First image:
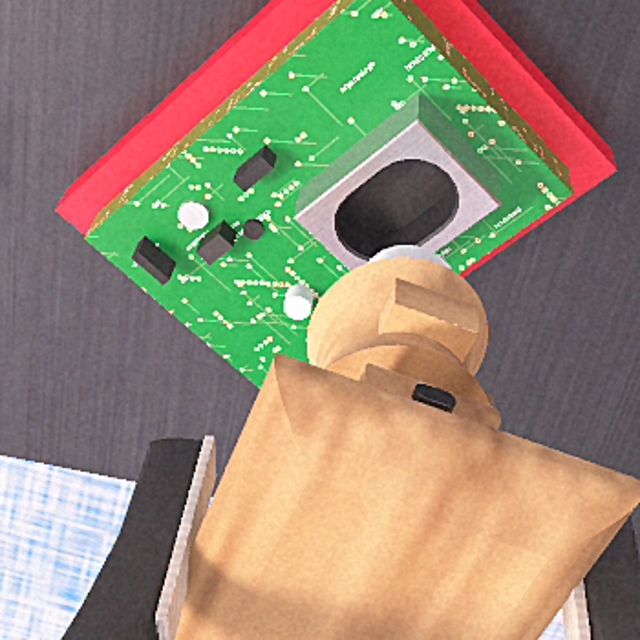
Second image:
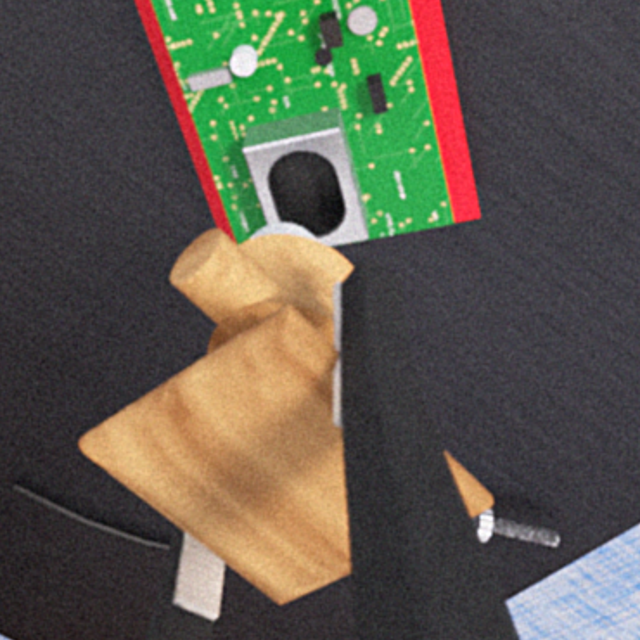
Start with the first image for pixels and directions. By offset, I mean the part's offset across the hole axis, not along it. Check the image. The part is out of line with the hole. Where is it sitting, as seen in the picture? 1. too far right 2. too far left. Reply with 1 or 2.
1
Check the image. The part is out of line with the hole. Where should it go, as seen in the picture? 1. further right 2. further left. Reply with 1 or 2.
2
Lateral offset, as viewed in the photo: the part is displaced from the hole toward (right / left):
Right
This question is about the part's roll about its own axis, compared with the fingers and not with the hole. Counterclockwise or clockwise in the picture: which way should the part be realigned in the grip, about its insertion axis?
counterclockwise
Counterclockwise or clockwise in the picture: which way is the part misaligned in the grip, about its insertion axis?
clockwise
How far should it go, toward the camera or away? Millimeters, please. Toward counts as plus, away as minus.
+1.1 mm
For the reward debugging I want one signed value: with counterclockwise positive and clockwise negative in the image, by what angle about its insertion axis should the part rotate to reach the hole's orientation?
-26°
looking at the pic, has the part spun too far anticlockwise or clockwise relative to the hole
anticlockwise
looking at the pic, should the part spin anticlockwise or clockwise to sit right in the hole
clockwise
